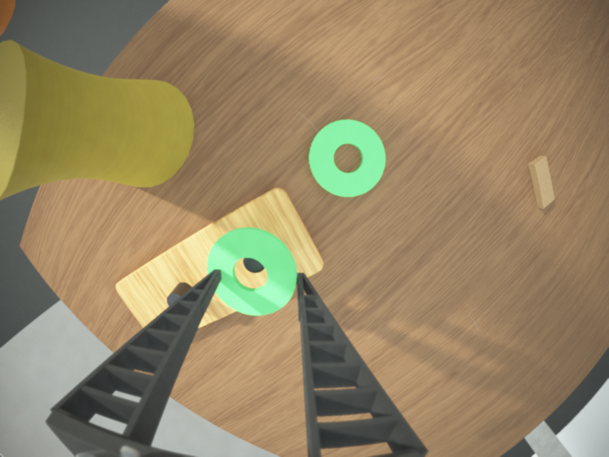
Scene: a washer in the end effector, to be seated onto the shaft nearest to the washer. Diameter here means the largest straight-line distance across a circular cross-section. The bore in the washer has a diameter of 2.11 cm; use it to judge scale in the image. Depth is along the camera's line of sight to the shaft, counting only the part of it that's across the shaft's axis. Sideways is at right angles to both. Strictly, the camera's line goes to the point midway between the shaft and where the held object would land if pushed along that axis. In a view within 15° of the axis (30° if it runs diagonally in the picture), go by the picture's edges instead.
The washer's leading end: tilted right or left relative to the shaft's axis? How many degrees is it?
right, 9 deg

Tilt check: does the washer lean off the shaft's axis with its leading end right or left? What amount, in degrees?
right, 9 deg

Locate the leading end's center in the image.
(251, 272)

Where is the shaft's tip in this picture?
(254, 262)

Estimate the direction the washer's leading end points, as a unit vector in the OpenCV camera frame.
[0.11, -0.23, 0.97]

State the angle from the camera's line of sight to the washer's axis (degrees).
28 deg

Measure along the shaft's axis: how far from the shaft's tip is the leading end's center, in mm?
16 mm

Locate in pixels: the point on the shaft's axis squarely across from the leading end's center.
(251, 272)

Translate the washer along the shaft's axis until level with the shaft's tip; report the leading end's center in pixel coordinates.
(254, 262)

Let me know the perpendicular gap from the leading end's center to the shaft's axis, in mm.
0 mm
